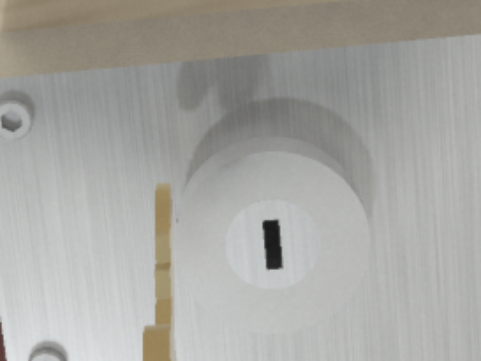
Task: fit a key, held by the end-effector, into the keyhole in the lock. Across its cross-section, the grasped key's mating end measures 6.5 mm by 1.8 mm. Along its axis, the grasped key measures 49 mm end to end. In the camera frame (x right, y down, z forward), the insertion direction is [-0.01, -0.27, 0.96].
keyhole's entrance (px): [272, 244]
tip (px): [164, 188]
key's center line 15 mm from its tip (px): [164, 276]
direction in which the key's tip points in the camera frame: [-0.04, -0.65, 0.76]
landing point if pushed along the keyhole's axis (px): [165, 174]
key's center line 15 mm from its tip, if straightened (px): [159, 230]
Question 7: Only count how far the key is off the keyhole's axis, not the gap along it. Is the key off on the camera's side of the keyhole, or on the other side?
the camera's side
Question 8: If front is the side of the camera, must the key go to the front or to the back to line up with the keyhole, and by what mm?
To the back, 9.9 mm.
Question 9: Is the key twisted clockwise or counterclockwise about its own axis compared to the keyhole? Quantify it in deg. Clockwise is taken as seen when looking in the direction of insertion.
1° clockwise
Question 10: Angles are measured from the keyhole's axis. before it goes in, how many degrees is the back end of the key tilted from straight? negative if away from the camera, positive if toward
-25°
